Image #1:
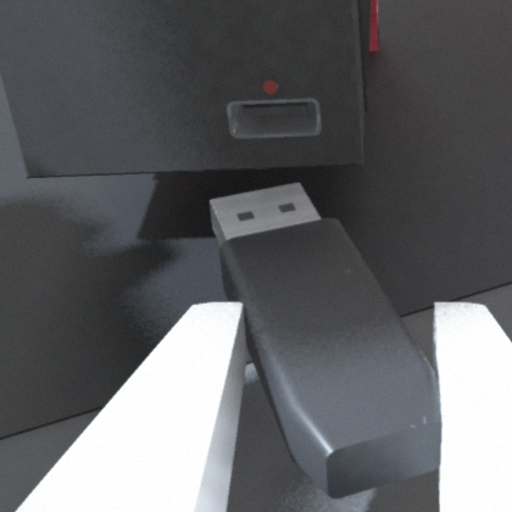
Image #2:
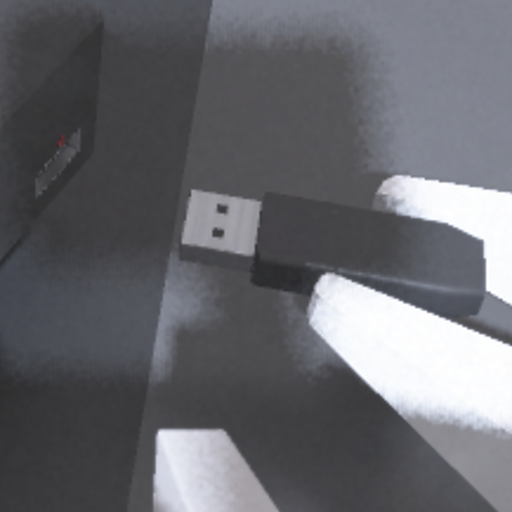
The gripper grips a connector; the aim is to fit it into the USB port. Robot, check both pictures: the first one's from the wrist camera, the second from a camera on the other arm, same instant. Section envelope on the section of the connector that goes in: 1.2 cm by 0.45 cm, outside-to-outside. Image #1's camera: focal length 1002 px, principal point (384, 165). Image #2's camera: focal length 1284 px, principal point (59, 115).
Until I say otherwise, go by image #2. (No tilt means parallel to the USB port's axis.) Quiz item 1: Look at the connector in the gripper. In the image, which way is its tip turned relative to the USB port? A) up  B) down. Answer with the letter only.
B
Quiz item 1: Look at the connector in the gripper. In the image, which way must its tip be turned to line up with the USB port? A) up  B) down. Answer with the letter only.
A
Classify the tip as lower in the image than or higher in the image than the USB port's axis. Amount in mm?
0.4 mm higher
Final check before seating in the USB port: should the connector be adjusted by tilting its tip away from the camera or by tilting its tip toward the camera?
It should be adjusted by tilting its tip 12° away from the camera.
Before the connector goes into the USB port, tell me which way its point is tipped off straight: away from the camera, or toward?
Toward
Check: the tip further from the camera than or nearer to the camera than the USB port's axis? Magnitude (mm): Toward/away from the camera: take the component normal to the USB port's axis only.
0.6 mm nearer
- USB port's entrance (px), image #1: (274, 118)
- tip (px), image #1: (256, 204)
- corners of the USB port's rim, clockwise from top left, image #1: (229, 104), (315, 101), (318, 132), (234, 135)
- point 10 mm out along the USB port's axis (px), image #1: (267, 152)
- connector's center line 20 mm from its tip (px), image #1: (300, 291)
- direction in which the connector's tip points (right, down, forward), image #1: [-0.36, -0.46, 0.81]
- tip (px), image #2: (184, 224)
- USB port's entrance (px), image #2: (59, 162)
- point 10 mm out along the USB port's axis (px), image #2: (108, 188)
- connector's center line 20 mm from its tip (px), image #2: (307, 246)
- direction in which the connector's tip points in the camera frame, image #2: [-0.98, -0.17, 0.14]
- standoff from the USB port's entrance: 24.4 mm
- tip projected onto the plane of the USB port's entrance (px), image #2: (59, 159)
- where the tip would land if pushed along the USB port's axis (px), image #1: (273, 114)
